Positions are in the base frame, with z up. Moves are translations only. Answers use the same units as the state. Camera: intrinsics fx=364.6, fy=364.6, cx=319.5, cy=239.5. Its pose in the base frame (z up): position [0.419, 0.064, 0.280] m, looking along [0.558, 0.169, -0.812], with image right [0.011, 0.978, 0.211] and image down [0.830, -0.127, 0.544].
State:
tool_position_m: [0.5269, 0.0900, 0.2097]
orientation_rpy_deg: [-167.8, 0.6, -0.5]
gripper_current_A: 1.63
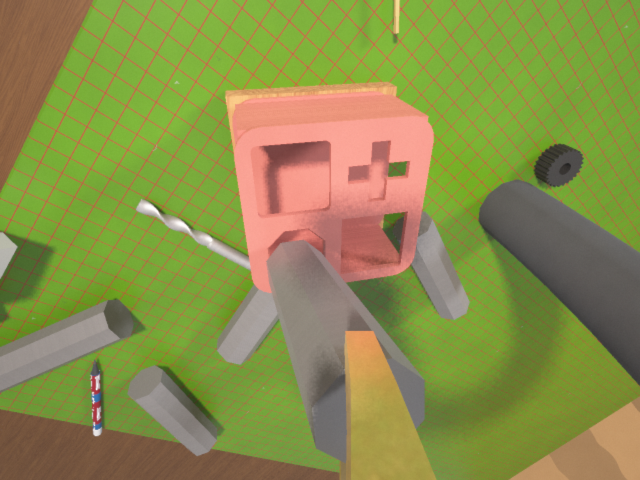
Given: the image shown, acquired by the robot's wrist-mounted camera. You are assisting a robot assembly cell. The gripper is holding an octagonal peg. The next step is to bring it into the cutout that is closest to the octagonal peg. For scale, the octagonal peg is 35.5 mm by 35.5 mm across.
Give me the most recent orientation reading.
[-167.8, 0.6, -0.5]
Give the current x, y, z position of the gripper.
[0.5269, 0.0900, 0.2097]
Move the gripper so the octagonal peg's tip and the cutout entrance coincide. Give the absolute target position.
[0.5250, 0.0934, 0.1981]
